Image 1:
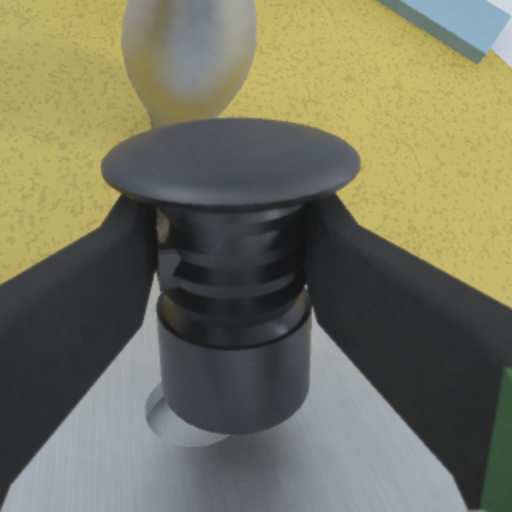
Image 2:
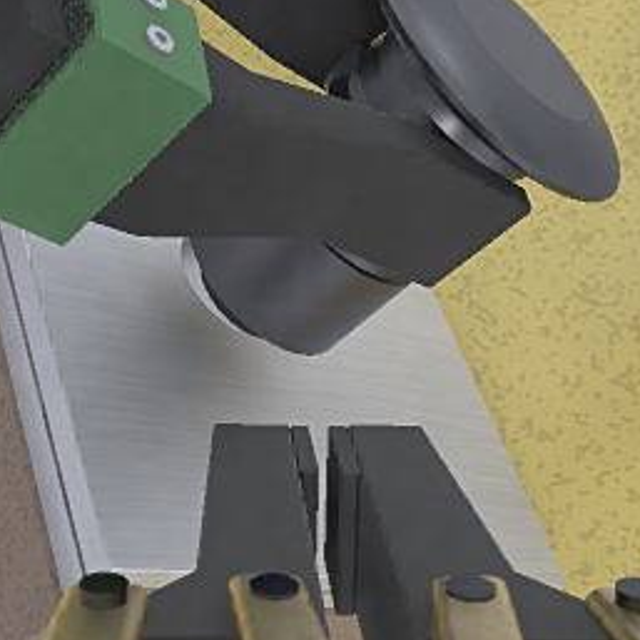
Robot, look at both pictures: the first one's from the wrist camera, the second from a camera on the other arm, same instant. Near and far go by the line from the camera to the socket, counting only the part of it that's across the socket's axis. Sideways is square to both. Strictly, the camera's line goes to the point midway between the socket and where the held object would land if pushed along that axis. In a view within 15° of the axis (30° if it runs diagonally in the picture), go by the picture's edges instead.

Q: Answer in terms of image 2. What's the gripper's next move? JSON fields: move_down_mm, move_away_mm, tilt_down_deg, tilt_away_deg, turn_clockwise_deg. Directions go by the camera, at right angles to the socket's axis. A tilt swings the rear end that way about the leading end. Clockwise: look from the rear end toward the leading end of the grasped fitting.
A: {"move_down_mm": -2.8, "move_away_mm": 12.1, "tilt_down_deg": 0, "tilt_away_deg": -1, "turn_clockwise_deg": 0}
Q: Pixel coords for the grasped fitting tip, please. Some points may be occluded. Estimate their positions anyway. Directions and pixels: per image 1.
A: (236, 398)
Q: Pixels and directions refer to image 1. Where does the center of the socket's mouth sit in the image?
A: (196, 404)
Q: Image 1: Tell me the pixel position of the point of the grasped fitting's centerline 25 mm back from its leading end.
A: (234, 317)
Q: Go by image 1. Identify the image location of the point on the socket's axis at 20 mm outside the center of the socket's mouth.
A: (194, 344)
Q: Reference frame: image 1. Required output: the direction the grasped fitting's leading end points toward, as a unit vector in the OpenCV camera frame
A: [0.02, 0.95, 0.31]
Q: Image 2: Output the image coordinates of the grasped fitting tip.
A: (243, 292)
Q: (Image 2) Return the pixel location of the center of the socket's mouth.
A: (235, 281)
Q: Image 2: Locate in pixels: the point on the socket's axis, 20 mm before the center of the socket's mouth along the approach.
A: (298, 223)
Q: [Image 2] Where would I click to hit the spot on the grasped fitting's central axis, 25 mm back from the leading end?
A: (329, 216)
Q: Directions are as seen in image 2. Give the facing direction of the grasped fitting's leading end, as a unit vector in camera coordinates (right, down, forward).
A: [-0.62, 0.57, 0.54]
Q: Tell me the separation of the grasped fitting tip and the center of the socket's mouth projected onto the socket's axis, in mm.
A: 7.3 mm
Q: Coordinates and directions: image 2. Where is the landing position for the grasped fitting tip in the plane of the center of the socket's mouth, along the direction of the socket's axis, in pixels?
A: (221, 313)
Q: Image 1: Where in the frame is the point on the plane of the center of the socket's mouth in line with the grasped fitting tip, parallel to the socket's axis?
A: (236, 419)
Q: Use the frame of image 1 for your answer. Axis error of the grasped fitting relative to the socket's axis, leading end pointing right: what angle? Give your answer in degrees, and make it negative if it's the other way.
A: 1
